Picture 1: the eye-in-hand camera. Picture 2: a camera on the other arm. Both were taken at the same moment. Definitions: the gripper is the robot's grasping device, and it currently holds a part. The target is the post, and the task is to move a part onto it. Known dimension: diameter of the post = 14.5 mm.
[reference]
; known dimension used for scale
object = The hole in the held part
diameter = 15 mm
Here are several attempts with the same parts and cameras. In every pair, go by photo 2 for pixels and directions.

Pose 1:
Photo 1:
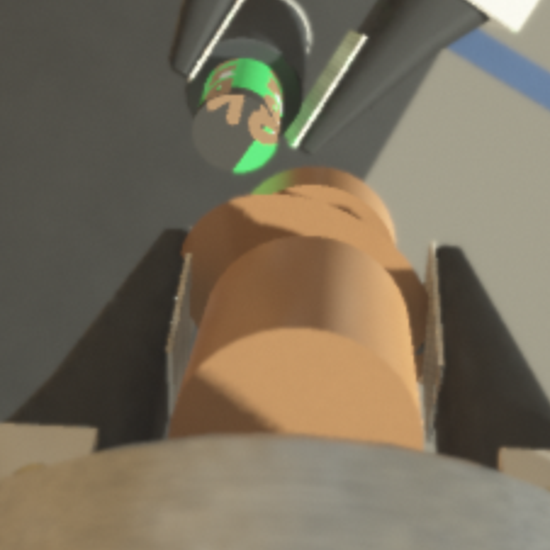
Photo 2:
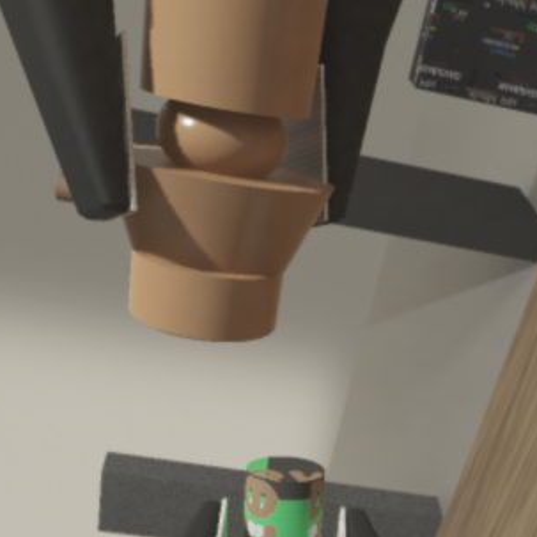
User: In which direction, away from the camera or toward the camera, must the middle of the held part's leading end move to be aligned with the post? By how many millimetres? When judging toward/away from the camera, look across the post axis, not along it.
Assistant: away, 2 mm
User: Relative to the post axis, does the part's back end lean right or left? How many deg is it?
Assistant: right, 5 degrees
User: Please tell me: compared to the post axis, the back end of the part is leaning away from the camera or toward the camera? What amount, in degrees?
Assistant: toward, 9 degrees
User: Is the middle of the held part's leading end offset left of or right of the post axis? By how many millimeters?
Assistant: left, 15 mm
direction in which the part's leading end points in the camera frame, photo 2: [-0.17, 0.87, 0.45]

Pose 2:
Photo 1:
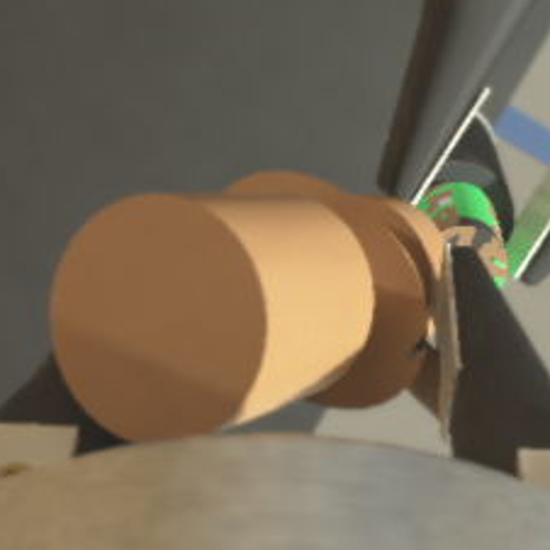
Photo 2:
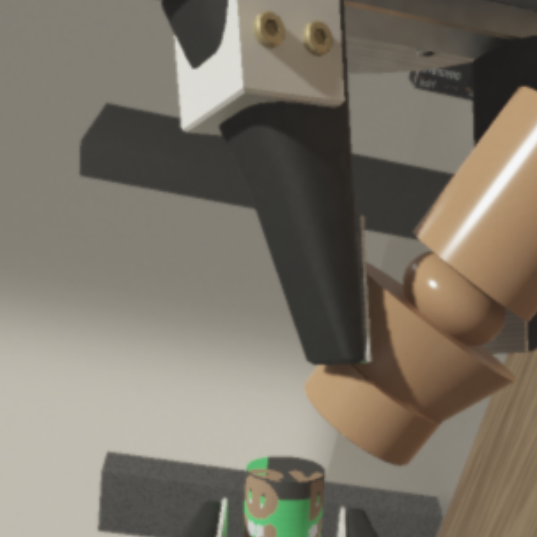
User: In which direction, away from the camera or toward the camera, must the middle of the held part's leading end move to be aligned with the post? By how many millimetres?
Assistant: toward, 6 mm
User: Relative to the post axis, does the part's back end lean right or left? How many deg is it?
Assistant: right, 32 degrees
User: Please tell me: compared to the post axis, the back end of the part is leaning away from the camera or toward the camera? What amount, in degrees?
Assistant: toward, 4 degrees
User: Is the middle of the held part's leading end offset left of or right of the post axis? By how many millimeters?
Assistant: right, 13 mm
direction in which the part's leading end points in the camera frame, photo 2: [-0.58, 0.74, 0.33]

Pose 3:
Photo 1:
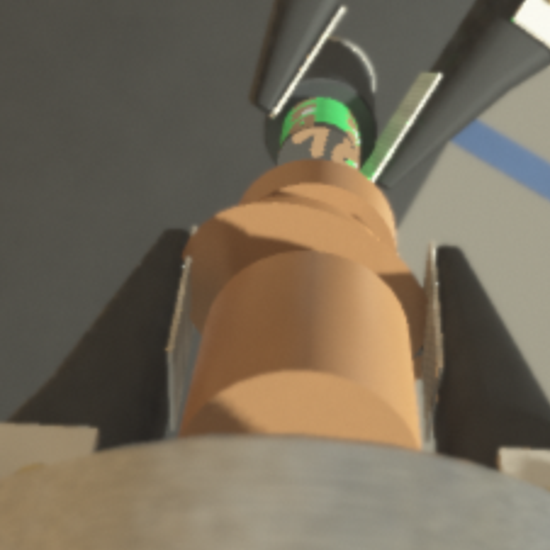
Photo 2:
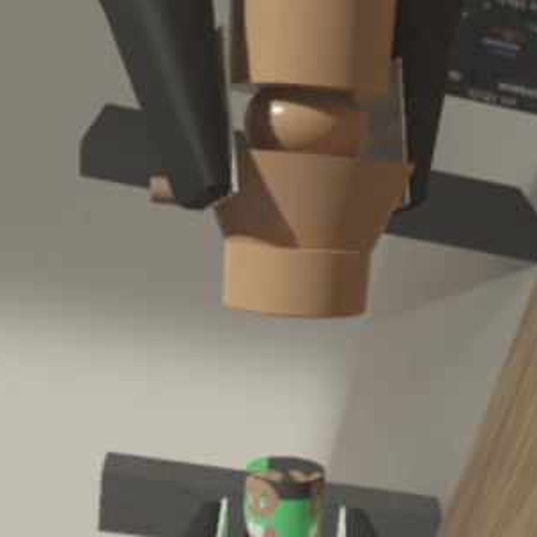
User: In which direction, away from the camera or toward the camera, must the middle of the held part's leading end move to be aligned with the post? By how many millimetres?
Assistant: 0 mm
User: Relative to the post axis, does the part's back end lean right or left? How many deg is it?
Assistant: 0 degrees
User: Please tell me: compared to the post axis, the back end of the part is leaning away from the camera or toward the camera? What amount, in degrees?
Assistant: 0 degrees
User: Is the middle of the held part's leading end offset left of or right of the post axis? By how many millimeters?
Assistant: 0 mm
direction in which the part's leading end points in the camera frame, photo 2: [-0.07, 0.94, 0.33]

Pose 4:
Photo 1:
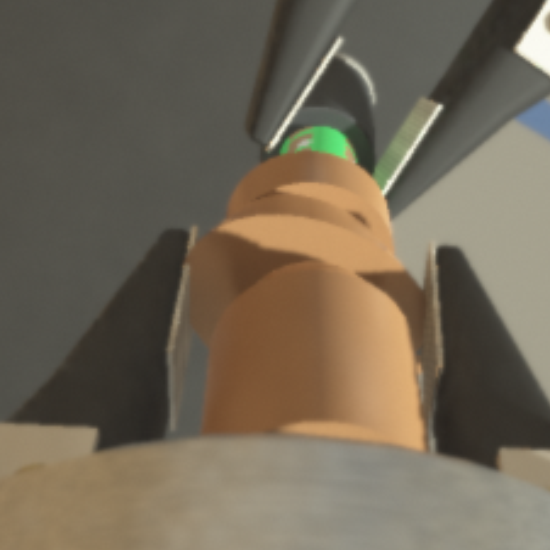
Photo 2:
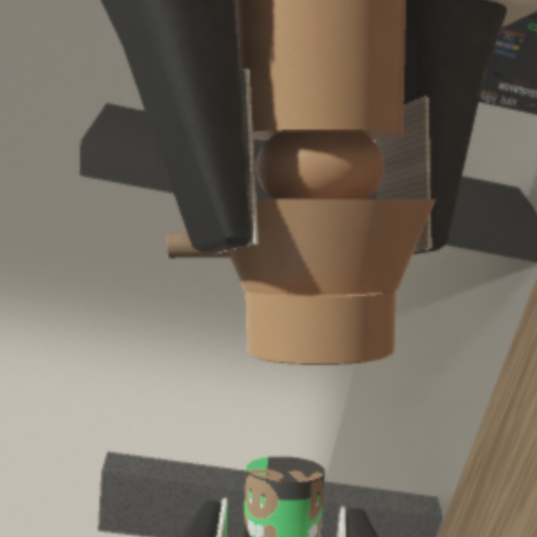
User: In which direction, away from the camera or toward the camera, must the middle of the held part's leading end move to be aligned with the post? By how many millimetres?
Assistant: away, 6 mm
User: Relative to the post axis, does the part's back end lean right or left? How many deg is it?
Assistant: left, 4 degrees
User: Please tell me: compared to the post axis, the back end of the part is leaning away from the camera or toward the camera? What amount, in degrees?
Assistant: away, 1 degree
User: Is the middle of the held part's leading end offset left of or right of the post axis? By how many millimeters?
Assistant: right, 5 mm
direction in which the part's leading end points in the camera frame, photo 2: [0.00, 0.95, 0.31]
